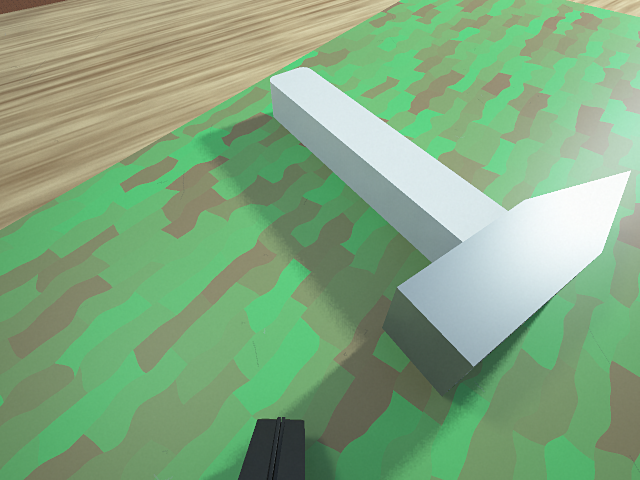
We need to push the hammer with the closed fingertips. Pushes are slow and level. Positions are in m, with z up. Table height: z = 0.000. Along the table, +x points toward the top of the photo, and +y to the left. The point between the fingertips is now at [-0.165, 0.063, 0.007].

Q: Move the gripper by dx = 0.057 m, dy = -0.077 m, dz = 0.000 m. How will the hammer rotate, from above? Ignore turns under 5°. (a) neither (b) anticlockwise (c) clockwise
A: a
